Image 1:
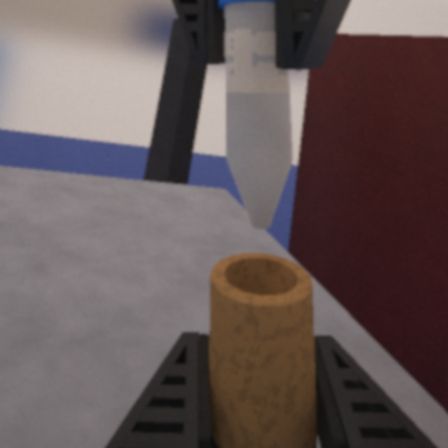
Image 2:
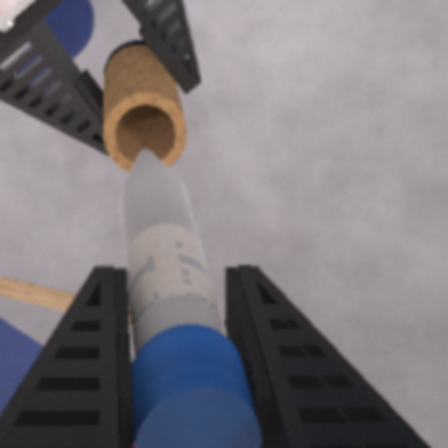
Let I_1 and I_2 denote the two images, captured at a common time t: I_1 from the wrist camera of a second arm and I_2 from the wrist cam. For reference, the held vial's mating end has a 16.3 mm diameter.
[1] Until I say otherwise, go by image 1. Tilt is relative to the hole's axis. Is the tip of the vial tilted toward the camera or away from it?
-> toward
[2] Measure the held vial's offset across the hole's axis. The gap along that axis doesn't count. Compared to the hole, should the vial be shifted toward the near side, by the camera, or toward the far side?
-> Toward the far side, 1.4 mm.
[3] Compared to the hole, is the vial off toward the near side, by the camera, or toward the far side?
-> Toward the near side, 1.4 mm.
